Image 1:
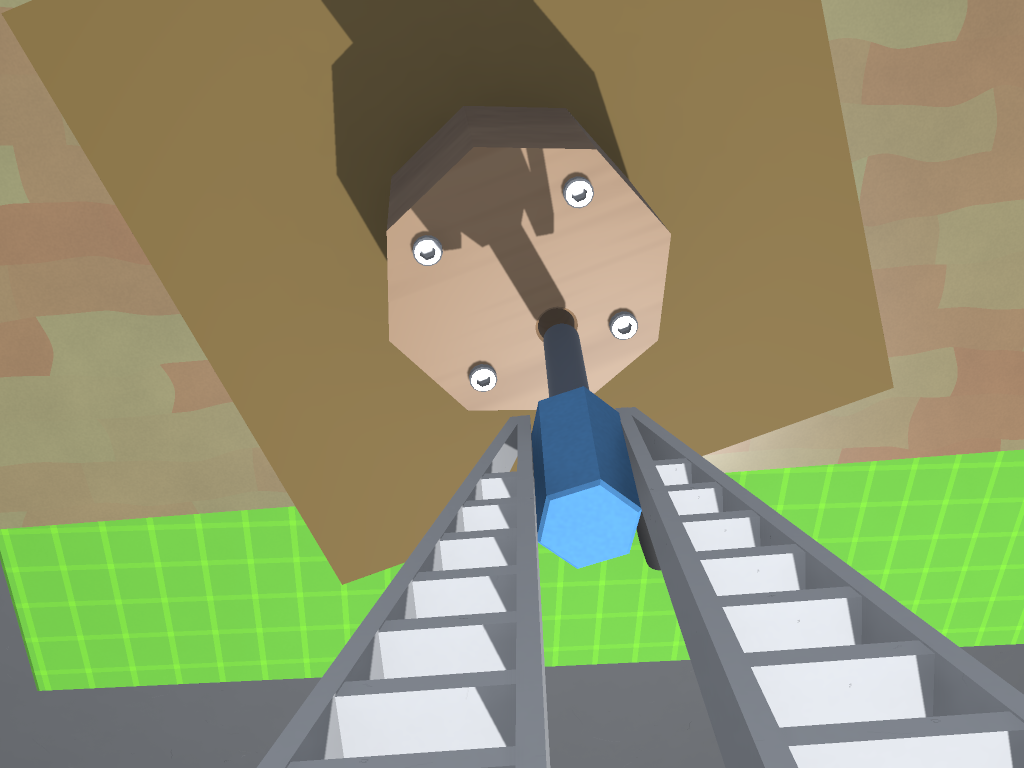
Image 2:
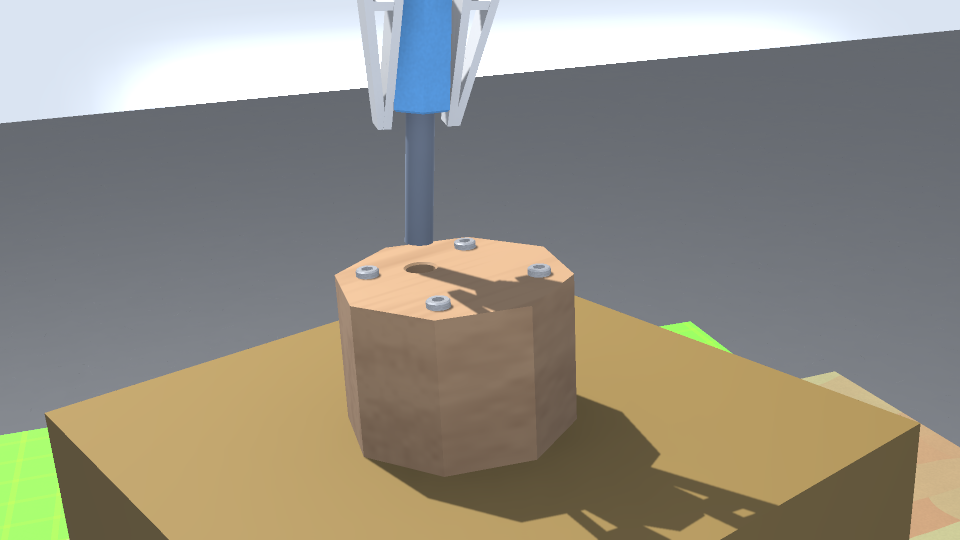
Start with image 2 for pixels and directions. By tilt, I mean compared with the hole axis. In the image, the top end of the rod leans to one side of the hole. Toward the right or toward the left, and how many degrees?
Toward the right, 4°
